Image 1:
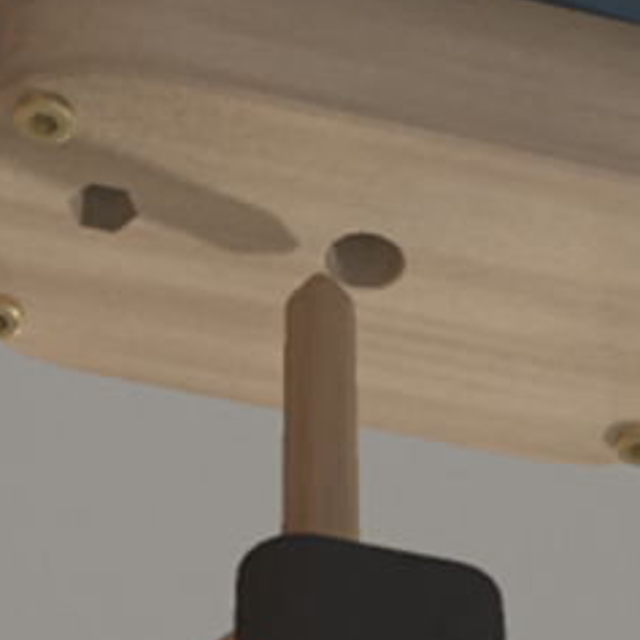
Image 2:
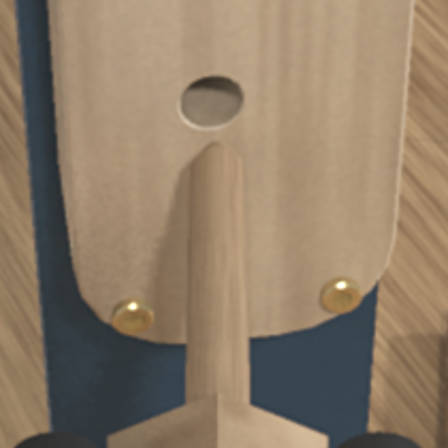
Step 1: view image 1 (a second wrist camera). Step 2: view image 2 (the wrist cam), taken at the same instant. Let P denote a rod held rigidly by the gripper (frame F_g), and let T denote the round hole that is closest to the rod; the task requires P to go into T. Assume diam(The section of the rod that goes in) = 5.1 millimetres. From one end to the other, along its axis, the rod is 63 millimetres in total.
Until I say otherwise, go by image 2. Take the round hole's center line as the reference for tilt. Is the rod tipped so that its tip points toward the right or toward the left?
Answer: Its tip points toward the right.

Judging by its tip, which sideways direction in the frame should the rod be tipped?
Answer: Left

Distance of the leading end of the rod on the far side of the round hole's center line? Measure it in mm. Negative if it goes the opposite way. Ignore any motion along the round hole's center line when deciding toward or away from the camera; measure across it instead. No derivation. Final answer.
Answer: 3.1

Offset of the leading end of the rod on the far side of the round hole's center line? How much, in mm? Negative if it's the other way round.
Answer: 3.1

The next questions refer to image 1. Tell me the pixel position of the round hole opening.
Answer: (363, 262)

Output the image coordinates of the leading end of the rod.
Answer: (320, 284)

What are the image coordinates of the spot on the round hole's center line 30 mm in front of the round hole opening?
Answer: (353, 594)

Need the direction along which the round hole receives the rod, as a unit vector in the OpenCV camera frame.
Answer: [0.03, -0.76, 0.65]

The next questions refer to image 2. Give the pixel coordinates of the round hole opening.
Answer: (211, 103)

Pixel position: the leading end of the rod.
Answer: (217, 149)

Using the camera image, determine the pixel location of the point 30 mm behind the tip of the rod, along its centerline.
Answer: (217, 382)

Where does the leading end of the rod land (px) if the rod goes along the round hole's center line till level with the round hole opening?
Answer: (212, 130)

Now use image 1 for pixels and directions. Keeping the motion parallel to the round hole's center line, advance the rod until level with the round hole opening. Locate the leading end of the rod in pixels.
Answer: (321, 254)
